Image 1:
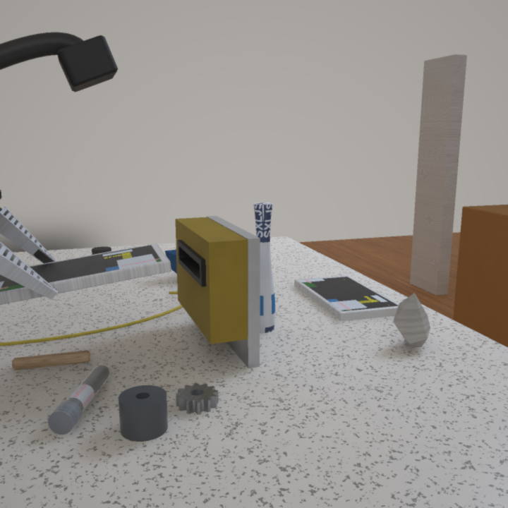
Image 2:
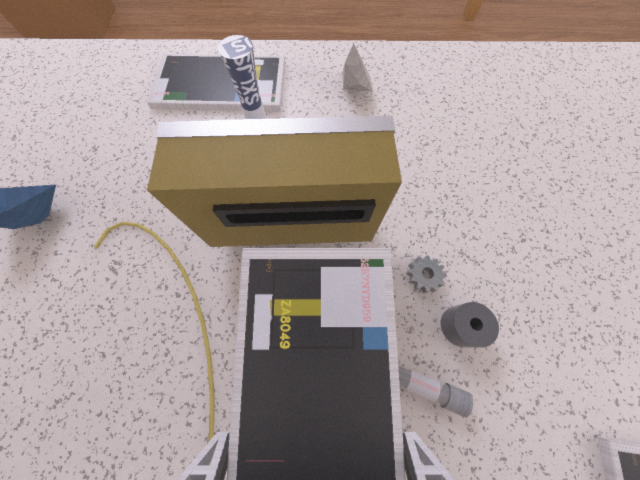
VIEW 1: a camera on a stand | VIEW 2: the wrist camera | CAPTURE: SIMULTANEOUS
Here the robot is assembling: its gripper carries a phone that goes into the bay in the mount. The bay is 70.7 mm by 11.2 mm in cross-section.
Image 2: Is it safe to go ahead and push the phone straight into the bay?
No. Tilt the phone's rear end 7° closer to the camera, pivoting on its leading end. Shift the phone 9.7 mm left and 8.4 mm farther from the camera. Then slide it straight in.
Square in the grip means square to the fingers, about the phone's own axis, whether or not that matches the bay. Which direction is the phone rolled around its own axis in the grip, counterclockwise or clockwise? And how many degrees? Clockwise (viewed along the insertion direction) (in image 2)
0°
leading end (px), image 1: x=163, y=256
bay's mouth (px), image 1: x=188, y=261
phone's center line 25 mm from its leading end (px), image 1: x=129, y=262
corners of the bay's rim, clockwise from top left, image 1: x=178, y=245, x=199, y=264, x=199, y=279, x=179, y=258
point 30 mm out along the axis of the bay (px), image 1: x=149, y=264
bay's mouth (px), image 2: x=296, y=216
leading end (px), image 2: x=316, y=249
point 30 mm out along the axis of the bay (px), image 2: x=296, y=273
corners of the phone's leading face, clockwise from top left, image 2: x=241, y=248, x=391, y=248, x=387, y=251, x=246, y=251
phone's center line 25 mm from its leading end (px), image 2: x=316, y=305
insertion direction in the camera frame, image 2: [-0.04, -0.93, 0.36]
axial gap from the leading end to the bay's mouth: 21.1 mm
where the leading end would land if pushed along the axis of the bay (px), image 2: x=315, y=209
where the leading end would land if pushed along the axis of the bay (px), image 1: x=191, y=254
